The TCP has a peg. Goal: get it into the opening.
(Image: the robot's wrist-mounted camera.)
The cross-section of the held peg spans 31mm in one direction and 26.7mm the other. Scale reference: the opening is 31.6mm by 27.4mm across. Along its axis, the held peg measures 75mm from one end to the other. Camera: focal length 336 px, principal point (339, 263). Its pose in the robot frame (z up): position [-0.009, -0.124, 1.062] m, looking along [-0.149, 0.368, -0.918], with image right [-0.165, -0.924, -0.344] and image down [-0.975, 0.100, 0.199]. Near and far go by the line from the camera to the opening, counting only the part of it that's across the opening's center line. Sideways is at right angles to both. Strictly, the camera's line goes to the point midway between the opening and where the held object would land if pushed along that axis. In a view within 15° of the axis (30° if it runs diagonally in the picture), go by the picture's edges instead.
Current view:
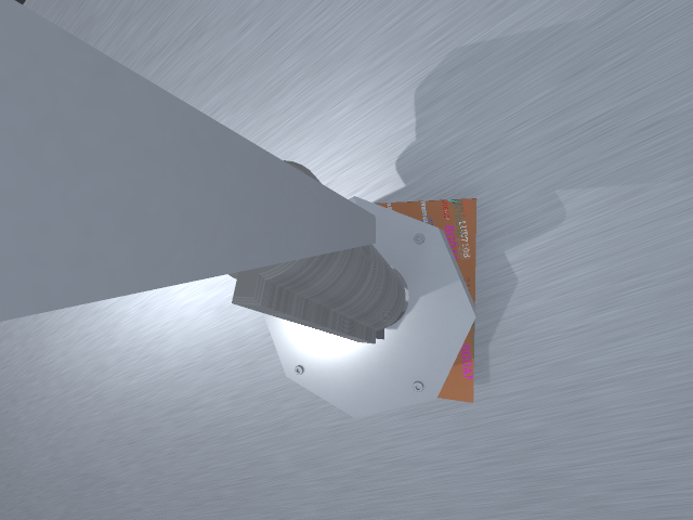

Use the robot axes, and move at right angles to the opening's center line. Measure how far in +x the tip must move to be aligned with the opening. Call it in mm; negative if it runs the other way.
+0.2
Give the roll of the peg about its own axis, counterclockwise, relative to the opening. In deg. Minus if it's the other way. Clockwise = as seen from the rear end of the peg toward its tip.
0
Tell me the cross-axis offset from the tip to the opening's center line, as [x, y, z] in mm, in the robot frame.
[0.2, 0.2, 0.0]
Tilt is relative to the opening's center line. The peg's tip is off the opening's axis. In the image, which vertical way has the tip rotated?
Down
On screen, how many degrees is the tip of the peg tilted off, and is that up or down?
20°, down
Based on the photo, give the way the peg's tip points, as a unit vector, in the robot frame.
[-0.49, 0.00, -0.87]
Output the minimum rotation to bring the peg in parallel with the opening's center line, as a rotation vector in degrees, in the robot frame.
[1, -21, -1]
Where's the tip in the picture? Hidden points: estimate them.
(372, 297)
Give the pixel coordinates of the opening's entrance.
(375, 295)
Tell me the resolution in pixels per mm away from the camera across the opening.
2.3
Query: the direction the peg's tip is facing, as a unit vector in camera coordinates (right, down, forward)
[0.38, 0.31, 0.87]
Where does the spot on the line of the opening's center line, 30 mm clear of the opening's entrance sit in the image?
(352, 308)
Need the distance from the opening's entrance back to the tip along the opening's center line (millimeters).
5.5
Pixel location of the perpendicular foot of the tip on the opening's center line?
(371, 297)
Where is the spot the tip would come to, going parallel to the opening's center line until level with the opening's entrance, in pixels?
(375, 295)
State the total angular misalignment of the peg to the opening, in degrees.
21
